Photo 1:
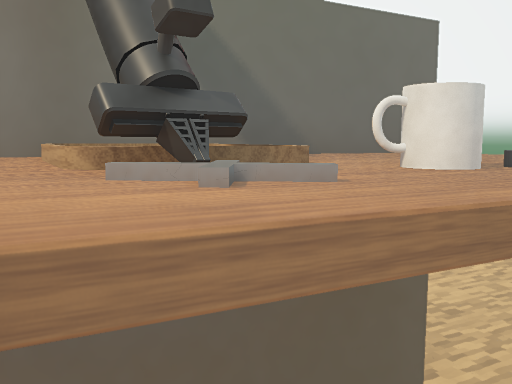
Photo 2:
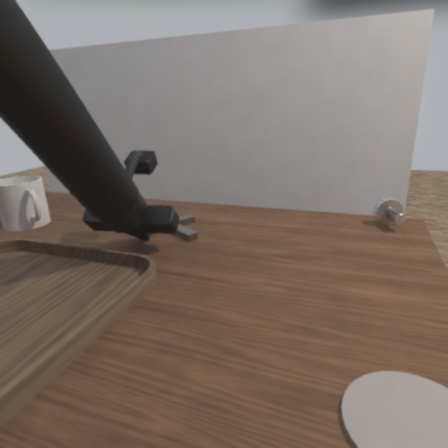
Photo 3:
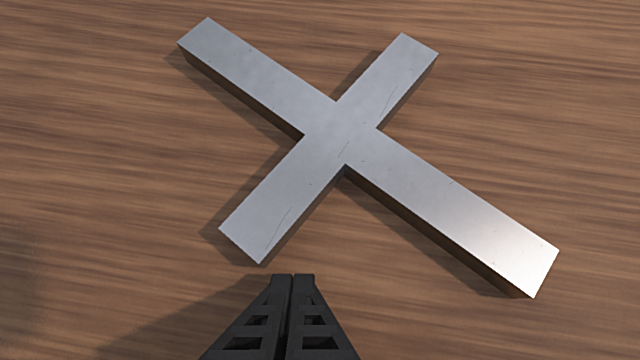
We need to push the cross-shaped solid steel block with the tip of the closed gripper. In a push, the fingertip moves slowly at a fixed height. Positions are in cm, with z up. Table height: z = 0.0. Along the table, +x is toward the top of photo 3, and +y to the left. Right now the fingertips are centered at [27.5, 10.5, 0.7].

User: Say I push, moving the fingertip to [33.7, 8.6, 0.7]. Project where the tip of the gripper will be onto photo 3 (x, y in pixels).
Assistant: [346, 129]

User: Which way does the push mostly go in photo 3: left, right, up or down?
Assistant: up

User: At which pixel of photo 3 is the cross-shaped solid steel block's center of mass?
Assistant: [339, 139]

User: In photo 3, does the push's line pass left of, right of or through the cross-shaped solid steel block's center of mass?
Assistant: Through it

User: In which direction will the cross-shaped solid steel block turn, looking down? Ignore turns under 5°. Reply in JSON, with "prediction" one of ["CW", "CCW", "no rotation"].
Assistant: {"prediction": "no rotation"}

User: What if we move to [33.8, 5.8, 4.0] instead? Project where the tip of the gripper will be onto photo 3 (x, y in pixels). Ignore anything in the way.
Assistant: [443, 68]
